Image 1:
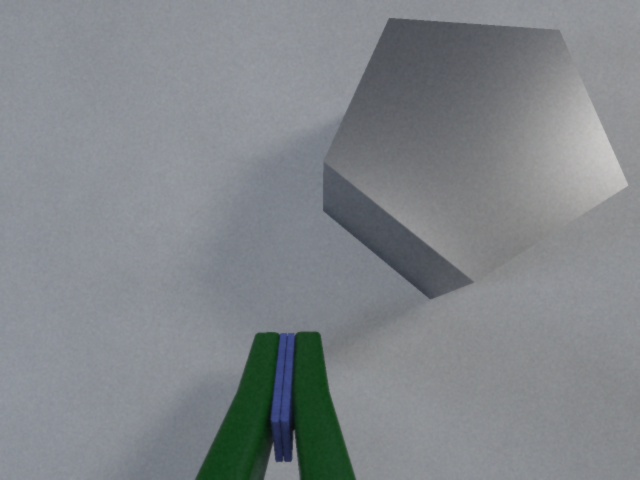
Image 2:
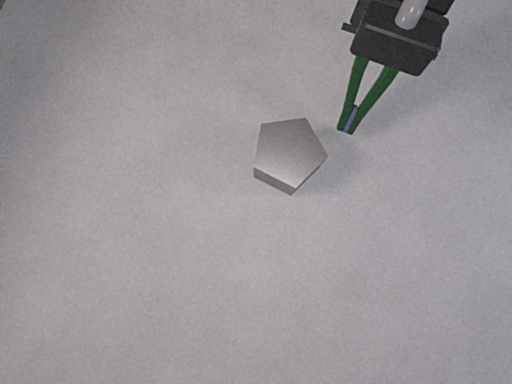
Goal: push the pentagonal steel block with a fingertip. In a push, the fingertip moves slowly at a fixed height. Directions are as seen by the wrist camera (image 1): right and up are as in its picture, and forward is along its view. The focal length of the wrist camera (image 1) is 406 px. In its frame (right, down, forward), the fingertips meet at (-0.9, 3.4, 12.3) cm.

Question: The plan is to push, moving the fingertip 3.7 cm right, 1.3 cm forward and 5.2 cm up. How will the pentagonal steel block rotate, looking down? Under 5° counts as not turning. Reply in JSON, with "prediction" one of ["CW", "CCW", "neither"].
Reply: {"prediction": "CW"}
